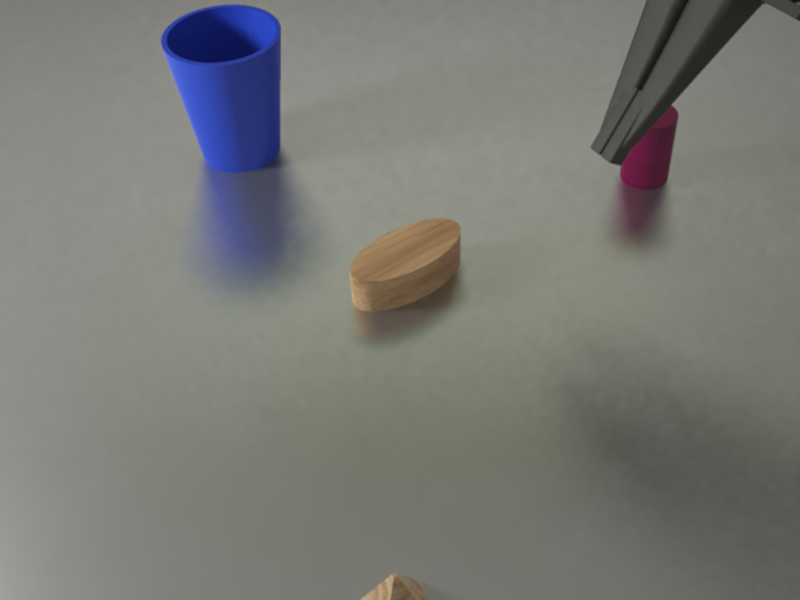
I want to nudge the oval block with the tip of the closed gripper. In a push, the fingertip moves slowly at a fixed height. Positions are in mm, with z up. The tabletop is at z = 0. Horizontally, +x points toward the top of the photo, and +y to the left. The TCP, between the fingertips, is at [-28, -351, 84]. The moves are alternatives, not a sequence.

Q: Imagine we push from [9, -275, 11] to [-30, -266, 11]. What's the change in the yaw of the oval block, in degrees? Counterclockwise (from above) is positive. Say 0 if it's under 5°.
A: -26

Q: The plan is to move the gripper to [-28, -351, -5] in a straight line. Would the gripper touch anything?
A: Yes

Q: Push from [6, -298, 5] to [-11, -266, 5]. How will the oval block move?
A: It slides along with almost no turn.
